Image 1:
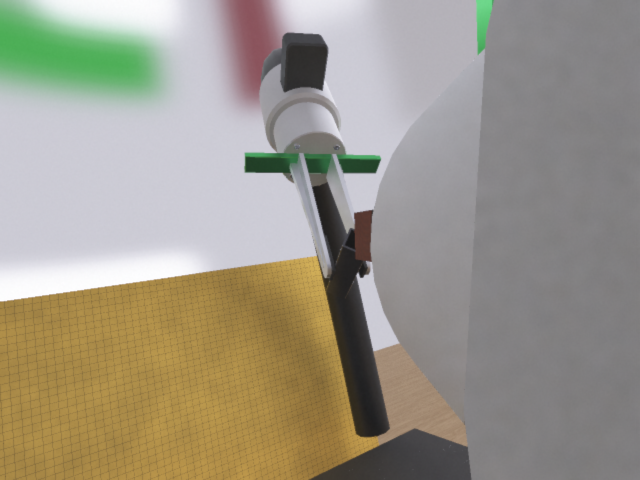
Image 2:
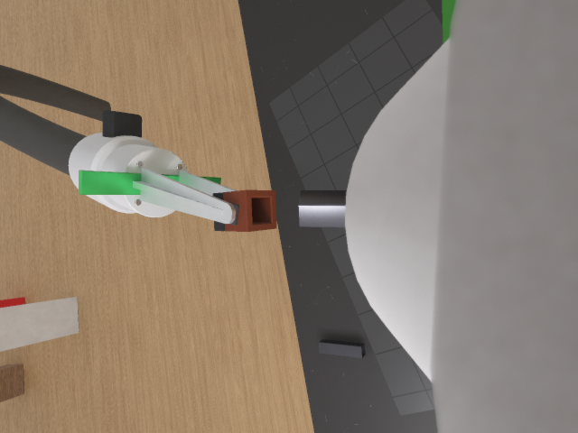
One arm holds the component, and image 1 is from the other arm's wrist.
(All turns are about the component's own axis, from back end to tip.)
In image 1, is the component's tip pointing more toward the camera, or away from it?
Toward
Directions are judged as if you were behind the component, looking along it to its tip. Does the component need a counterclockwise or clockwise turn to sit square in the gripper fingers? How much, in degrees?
Clockwise, 33°
